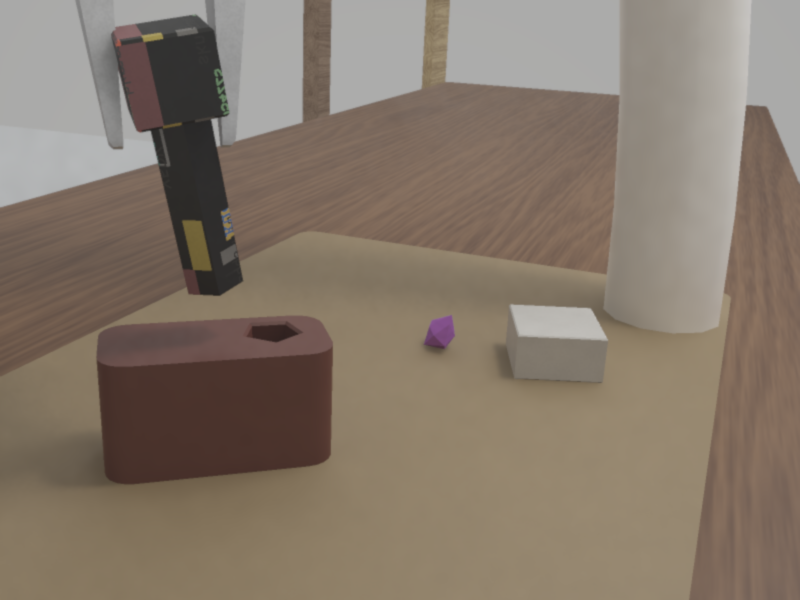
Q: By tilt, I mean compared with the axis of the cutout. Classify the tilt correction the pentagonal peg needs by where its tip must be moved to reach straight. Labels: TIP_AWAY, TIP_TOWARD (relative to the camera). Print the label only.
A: TIP_TOWARD
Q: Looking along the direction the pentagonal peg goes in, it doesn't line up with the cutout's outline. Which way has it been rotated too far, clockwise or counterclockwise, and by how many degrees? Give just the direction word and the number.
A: counterclockwise 4.3
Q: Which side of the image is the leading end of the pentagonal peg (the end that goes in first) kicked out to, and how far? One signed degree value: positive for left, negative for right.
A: -9.2°
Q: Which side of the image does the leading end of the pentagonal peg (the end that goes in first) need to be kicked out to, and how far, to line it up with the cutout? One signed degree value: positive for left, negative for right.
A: 9.2°
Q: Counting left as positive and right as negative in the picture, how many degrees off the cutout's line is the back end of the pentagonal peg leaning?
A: 9.2°
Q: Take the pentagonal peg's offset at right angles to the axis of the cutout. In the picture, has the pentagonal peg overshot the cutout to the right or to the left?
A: It has overshot to the left.
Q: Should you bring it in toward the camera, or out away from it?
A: Out away from it
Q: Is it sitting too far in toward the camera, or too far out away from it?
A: Too far in toward the camera
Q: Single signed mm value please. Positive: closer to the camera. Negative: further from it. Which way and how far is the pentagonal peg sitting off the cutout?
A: 2.8
